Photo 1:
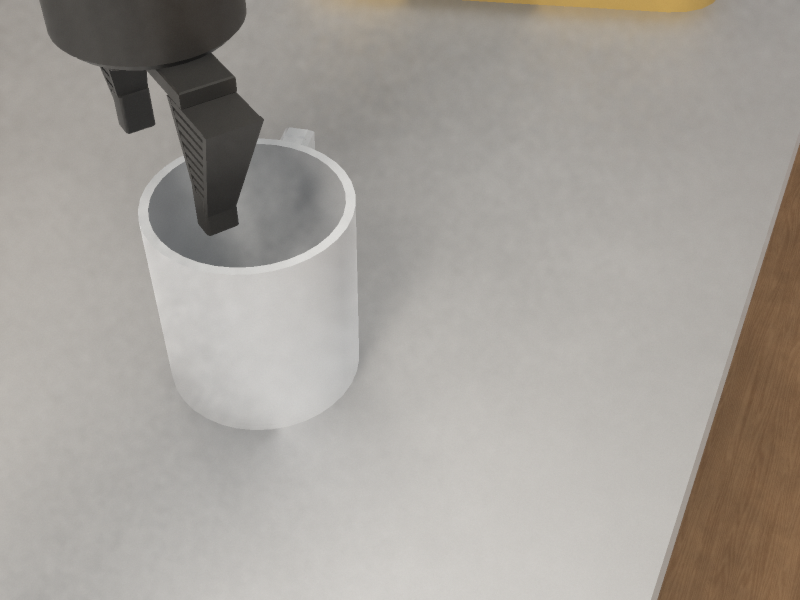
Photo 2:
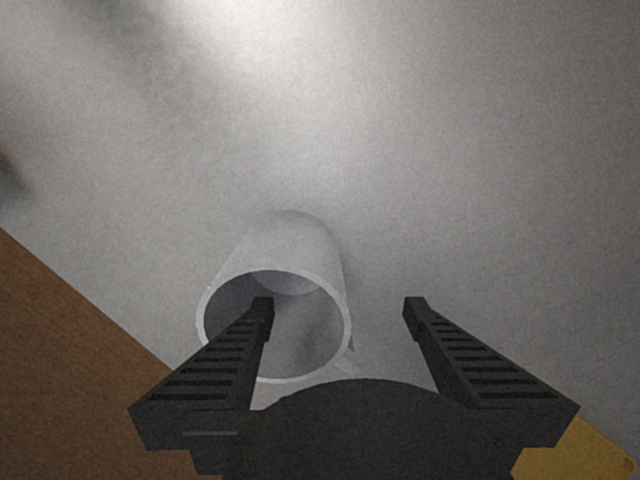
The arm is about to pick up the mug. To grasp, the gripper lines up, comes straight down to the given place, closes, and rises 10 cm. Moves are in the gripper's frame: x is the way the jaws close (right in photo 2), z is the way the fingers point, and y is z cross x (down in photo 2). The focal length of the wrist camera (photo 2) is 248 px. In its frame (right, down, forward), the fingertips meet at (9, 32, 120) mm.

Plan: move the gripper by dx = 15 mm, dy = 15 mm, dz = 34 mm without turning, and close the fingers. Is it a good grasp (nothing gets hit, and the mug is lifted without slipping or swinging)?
Yes
